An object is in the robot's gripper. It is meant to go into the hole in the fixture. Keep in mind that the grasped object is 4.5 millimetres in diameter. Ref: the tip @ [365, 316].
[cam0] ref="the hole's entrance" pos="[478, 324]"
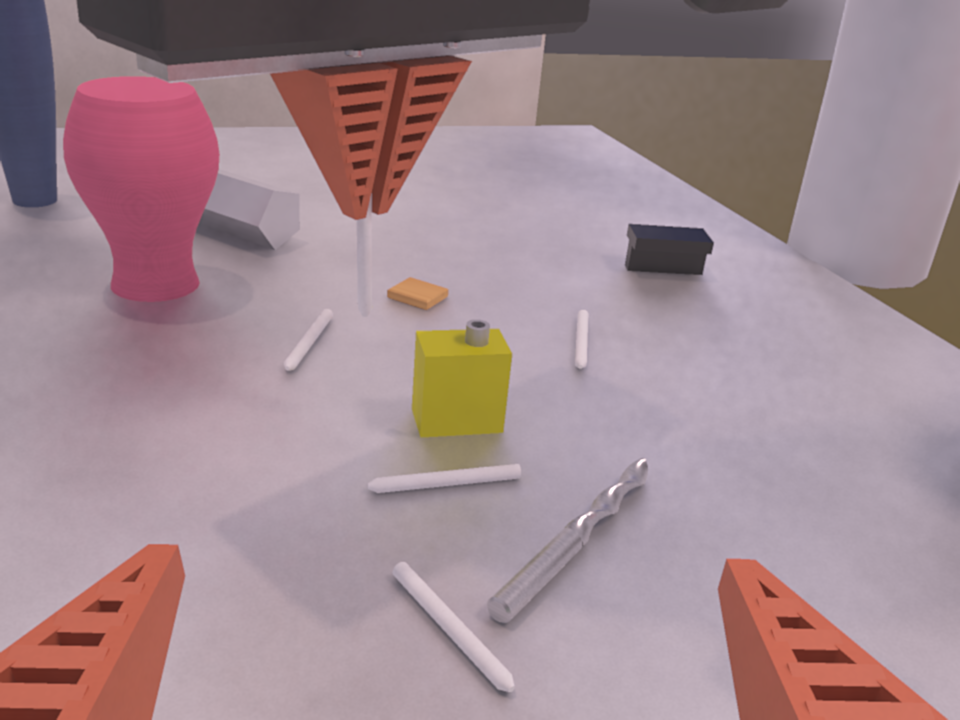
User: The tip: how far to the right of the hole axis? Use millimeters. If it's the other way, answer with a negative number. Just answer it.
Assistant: -36

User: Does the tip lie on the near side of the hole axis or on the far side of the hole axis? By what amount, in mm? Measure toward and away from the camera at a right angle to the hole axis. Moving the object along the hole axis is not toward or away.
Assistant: near side, 4 mm

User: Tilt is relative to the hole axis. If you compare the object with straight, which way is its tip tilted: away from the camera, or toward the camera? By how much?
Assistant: Toward the camera, 3 degrees

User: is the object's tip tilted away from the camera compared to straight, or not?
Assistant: no

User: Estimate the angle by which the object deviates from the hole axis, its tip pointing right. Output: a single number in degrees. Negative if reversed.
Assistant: 2

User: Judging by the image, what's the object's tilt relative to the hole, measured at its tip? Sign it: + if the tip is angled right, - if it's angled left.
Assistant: 2°
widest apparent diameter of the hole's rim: 15 px
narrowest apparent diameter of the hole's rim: 6 px
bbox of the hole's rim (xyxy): [470, 321, 485, 327]
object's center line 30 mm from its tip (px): [364, 224]
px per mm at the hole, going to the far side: 1.4
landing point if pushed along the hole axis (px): [364, 322]
